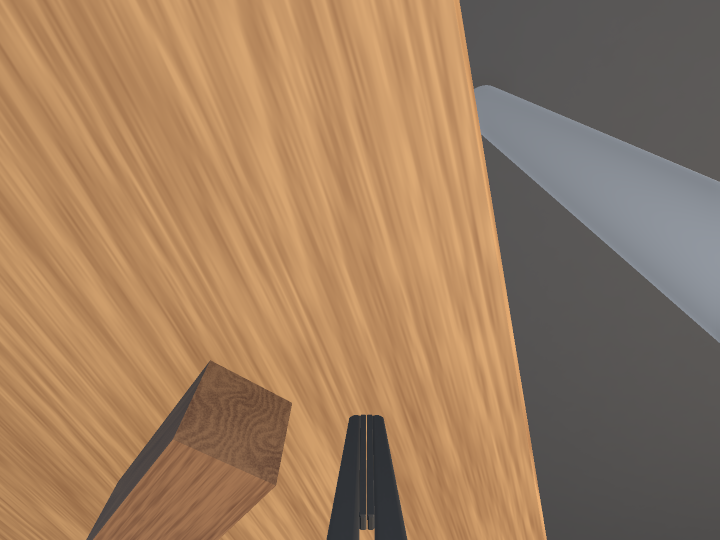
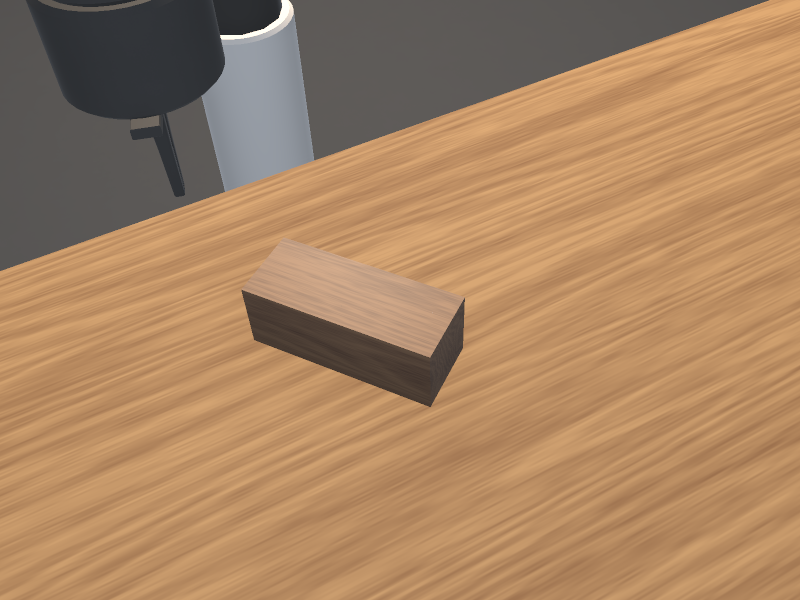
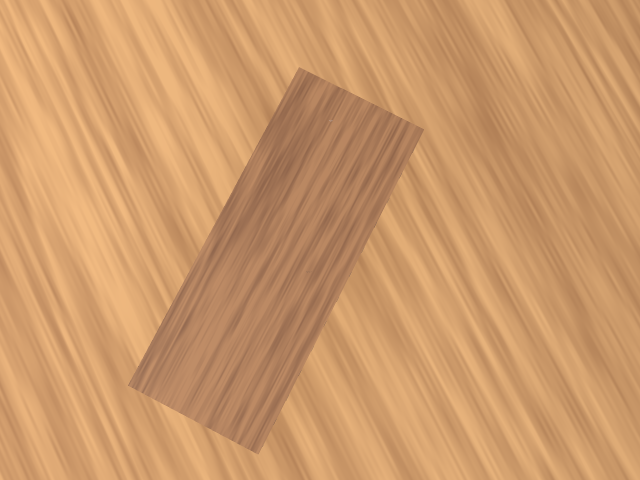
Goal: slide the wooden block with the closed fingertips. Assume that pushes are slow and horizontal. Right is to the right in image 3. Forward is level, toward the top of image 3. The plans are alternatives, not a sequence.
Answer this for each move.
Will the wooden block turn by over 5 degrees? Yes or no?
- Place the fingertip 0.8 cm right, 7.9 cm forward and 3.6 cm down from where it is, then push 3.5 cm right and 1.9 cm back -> Yes
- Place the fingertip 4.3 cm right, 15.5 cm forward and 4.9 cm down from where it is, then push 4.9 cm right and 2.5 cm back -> Yes
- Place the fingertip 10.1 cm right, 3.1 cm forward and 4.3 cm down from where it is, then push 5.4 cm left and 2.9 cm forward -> Yes
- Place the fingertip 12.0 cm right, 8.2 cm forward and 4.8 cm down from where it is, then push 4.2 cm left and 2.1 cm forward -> Yes
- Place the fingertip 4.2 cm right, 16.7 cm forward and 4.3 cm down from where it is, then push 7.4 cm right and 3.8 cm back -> Yes
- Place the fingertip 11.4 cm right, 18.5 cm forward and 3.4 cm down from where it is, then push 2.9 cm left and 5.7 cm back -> No
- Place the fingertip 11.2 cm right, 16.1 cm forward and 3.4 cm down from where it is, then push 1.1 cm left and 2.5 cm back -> No
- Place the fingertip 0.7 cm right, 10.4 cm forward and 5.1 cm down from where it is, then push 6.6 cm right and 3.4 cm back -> Yes
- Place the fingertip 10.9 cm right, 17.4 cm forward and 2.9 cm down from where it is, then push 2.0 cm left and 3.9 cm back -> No
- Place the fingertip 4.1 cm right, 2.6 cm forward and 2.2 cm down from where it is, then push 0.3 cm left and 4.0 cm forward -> Yes
